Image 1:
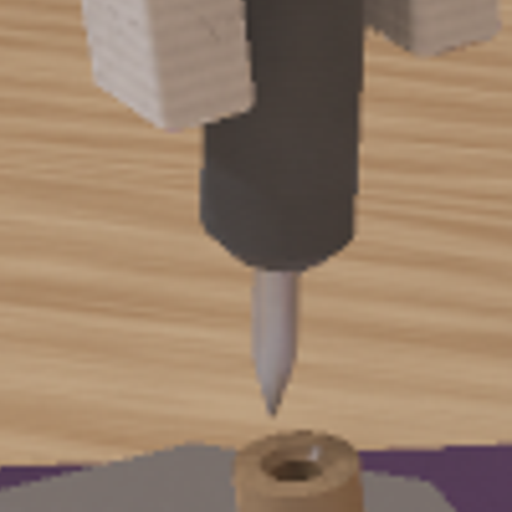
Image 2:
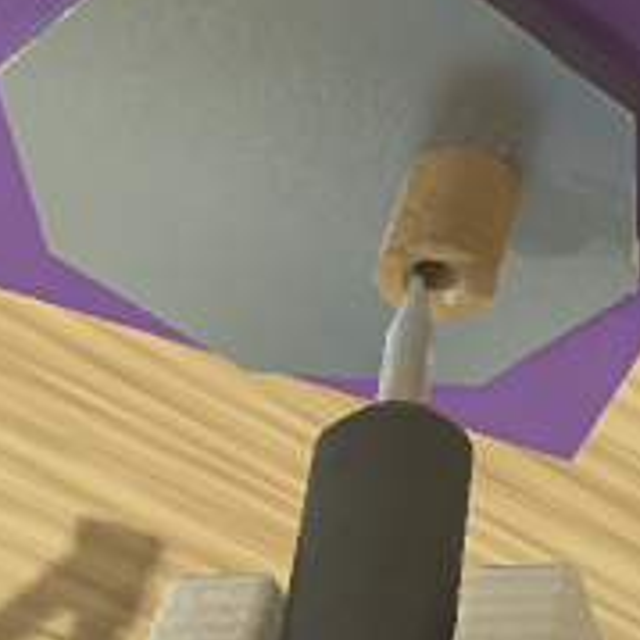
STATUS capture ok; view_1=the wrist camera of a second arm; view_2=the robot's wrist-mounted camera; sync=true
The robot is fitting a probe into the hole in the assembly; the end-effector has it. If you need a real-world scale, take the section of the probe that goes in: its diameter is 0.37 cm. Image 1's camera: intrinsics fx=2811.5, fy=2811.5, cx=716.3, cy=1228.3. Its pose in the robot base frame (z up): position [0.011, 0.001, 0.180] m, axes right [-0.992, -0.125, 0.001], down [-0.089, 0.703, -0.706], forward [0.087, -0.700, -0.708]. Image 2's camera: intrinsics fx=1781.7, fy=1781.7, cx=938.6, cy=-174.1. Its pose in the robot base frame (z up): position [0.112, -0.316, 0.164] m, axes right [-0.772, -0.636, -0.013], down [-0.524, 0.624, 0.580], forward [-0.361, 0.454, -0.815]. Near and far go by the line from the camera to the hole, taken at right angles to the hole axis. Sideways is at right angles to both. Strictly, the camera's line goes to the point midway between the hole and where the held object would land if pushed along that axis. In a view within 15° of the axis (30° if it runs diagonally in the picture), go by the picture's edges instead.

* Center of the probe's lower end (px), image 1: (272, 416)
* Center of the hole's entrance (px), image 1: (295, 463)
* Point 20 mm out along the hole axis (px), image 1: (268, 224)
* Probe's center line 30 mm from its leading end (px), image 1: (283, 43)
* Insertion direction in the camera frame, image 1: [0.00, 0.71, 0.71]
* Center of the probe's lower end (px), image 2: (419, 277)
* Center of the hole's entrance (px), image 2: (434, 282)
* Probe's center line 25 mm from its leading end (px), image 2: (379, 563)
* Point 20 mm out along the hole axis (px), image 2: (369, 491)
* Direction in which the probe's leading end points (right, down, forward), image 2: [-0.11, -0.62, 0.77]
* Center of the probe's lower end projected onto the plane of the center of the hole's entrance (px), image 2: (426, 254)
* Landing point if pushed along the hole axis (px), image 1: (275, 444)
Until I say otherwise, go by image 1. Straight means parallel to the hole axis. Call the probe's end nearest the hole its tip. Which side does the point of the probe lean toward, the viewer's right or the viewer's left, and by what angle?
The viewer's left, 8°
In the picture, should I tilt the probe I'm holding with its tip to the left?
No
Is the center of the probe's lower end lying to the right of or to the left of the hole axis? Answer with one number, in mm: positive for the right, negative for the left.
-1
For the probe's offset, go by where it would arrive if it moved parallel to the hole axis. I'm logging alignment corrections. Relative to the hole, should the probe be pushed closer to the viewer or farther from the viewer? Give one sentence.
It should be pushed closer to the viewer.
